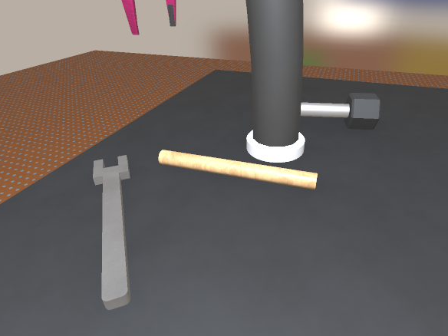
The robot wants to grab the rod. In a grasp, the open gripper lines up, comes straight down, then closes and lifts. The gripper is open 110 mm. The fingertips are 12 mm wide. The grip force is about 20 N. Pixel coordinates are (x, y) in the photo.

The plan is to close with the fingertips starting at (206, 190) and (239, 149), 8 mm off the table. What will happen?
It's held firmly, and lifts cleanly.
